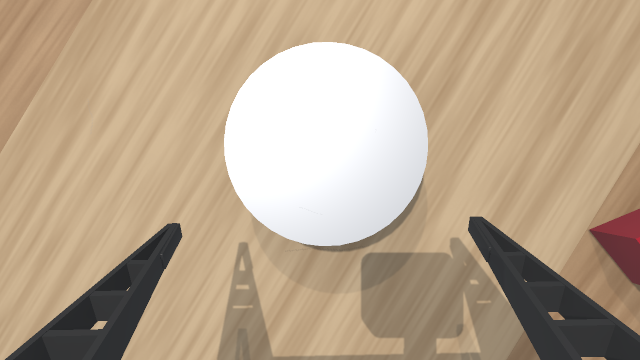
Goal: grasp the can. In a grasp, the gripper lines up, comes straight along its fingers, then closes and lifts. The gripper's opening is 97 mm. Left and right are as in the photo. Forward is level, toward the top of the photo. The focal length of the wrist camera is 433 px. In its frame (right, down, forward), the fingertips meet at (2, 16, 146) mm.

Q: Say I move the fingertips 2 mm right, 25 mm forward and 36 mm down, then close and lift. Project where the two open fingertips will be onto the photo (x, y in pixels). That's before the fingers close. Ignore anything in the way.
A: (213, 160) and (445, 155)

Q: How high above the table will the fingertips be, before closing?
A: 33 mm

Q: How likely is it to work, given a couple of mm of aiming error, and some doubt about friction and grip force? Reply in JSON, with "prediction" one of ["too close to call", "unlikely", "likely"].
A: {"prediction": "too close to call"}
